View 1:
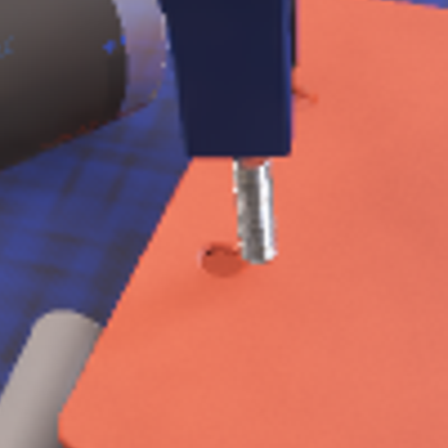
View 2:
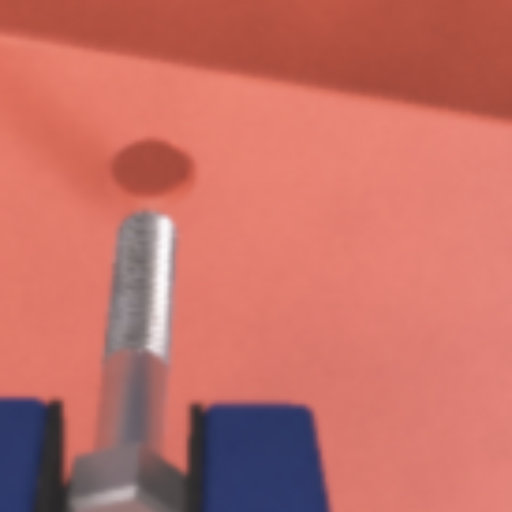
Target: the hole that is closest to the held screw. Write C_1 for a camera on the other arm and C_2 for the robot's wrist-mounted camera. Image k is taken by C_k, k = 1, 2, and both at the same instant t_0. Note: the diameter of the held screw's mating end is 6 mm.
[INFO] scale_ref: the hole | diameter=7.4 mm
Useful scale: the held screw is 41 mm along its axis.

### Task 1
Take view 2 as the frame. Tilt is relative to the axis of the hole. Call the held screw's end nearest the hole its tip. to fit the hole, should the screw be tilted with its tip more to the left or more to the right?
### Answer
left
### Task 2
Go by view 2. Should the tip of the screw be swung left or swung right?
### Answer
It should be swung left.
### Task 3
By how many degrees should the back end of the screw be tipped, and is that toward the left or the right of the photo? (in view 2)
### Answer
3°, toward the right.
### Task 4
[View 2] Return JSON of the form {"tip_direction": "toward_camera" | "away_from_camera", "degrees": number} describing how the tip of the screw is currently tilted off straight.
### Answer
{"tip_direction": "away_from_camera", "degrees": 6}
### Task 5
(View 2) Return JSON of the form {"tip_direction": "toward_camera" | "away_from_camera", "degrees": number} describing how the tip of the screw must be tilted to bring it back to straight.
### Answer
{"tip_direction": "toward_camera", "degrees": 6}
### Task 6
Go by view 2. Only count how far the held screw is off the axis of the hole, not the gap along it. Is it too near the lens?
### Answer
No
